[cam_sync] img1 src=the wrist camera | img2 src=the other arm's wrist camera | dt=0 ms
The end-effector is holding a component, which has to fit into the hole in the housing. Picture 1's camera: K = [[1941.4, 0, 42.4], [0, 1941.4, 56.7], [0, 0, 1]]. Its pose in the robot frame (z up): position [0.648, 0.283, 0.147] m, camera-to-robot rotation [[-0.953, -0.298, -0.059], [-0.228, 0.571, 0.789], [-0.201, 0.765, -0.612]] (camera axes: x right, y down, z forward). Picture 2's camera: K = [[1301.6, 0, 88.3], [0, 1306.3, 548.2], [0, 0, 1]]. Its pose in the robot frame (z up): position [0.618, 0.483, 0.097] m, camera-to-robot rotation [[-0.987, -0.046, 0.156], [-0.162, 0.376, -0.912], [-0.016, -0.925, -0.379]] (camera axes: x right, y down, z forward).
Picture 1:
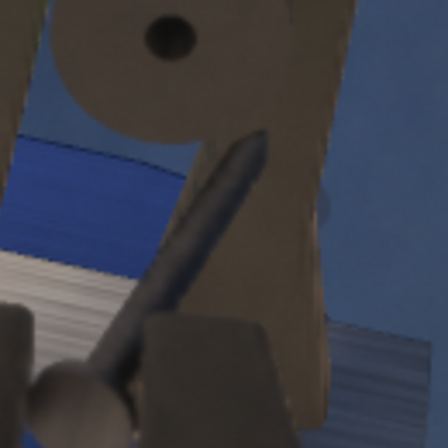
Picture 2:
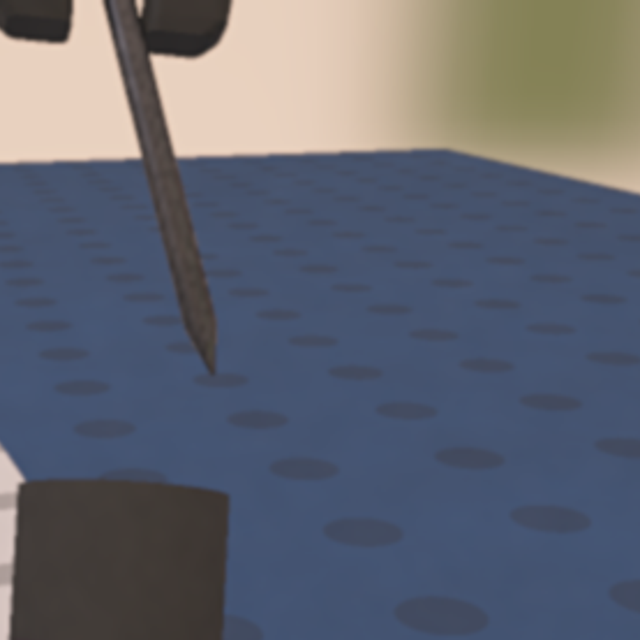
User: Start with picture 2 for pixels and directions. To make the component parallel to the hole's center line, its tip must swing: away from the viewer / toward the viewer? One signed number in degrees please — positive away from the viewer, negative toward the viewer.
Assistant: -3
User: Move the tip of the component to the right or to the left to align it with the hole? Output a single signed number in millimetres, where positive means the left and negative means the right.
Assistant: 6.6
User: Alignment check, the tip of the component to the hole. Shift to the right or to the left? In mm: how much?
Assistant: left, 6.6 mm
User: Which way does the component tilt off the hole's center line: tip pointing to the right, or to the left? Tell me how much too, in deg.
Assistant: right, 17°
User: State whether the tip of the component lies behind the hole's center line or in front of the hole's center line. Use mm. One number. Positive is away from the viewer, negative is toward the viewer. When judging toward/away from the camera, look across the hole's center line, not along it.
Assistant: -0.6
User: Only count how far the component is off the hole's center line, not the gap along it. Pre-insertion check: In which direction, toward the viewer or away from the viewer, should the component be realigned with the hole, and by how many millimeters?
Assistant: Away from the viewer, 0.6 mm
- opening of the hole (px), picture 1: (170, 38)
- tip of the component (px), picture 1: (263, 131)
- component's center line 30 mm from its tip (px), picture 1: (104, 378)
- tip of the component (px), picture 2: (213, 375)
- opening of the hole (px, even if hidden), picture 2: (123, 491)
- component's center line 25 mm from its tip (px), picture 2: (136, 70)
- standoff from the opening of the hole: 9.5 mm
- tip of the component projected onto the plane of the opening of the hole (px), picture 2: (207, 494)
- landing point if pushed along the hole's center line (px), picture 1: (261, 66)
